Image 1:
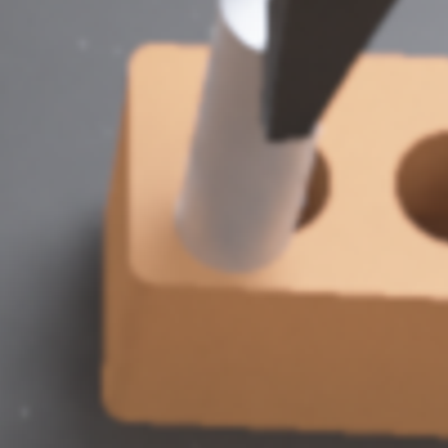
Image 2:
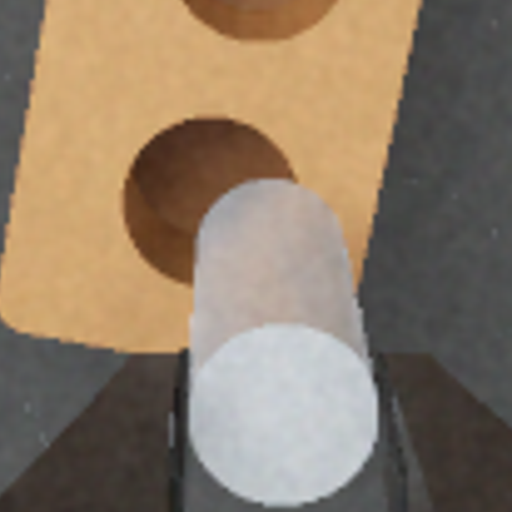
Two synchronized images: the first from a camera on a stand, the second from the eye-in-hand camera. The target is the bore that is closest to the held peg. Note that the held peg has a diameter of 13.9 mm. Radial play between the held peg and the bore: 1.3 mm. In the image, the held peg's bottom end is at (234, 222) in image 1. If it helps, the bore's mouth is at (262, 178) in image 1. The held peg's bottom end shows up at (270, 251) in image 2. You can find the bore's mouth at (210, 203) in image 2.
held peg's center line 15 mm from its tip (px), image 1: (250, 152)
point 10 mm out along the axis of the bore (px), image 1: (274, 131)
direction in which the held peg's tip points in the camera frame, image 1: [-0.05, 0.43, 0.90]
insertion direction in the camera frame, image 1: [-0.05, 0.43, 0.90]
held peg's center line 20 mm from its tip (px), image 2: (275, 315)
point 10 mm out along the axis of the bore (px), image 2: (209, 231)
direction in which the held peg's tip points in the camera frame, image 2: [0.00, -0.26, 0.97]
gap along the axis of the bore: 0.0002 m
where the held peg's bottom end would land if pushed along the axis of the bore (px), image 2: (270, 251)
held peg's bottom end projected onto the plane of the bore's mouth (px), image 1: (234, 223)
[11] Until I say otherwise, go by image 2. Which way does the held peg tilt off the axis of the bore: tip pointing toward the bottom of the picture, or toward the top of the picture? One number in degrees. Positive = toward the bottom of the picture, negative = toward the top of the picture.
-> 0
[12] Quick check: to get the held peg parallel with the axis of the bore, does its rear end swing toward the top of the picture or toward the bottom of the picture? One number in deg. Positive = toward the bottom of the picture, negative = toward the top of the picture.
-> 0
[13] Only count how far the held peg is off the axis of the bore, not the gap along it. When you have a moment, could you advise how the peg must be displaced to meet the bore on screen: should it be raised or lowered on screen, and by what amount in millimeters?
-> Raised, 4.5 mm
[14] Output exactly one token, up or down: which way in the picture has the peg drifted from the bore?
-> down
